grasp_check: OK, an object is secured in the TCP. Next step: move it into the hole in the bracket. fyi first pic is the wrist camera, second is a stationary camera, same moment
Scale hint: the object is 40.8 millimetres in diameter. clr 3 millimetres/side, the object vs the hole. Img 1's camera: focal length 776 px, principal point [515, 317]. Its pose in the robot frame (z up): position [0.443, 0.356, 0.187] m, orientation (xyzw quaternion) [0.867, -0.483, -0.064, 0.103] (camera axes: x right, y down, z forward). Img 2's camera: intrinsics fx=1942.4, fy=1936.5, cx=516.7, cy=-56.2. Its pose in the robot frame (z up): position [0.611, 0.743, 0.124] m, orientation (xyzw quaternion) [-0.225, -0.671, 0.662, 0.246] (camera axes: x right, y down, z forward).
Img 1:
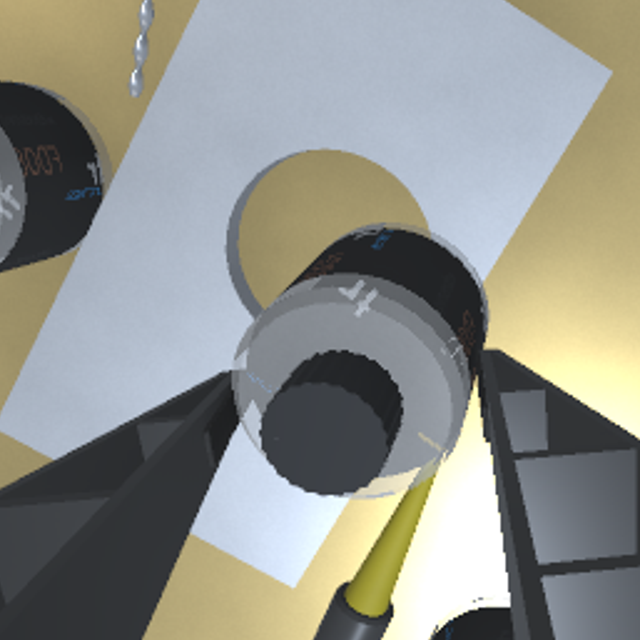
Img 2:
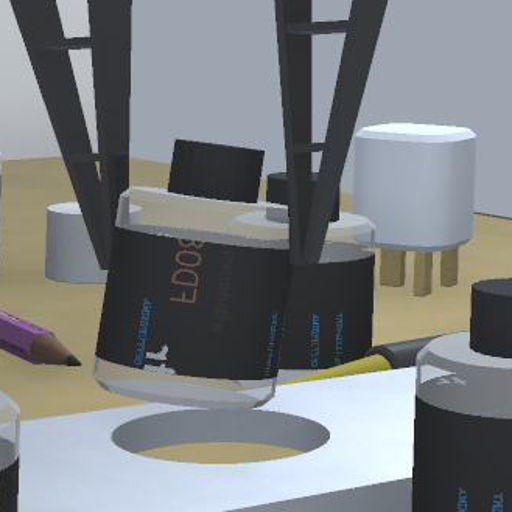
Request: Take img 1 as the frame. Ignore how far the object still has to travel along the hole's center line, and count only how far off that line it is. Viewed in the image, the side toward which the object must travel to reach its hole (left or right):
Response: Left

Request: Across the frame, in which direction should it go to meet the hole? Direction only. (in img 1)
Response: left

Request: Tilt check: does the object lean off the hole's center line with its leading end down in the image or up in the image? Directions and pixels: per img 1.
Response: up

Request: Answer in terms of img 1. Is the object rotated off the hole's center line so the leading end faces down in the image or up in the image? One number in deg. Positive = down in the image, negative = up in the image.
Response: -8

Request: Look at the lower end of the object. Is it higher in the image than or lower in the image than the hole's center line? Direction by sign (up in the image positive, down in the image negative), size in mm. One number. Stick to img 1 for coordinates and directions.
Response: -11.2

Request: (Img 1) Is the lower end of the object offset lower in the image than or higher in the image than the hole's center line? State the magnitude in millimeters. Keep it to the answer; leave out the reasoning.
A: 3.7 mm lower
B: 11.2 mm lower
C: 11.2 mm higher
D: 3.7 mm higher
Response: B

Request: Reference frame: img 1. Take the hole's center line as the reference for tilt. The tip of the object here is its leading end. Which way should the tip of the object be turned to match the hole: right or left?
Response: Left

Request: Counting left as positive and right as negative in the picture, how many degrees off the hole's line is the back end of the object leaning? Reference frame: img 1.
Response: 3°
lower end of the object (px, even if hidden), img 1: [398, 309]
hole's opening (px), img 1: [329, 255]
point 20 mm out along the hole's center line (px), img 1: [305, 272]
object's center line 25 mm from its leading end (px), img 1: [371, 356]
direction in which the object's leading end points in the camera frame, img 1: [0.07, -0.37, 0.93]
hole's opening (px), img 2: [221, 434]
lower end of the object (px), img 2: [182, 393]
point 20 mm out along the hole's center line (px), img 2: [224, 342]
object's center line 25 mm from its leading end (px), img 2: [199, 282]
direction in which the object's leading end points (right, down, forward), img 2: [-0.13, 0.99, -0.11]
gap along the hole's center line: 4.7 mm
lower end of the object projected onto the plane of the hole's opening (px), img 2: [181, 414]
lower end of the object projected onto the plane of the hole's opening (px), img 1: [402, 304]

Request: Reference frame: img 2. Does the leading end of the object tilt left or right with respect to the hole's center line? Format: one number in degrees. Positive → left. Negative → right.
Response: 7

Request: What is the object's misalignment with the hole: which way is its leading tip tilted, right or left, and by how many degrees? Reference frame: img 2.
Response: Left, 7 degrees
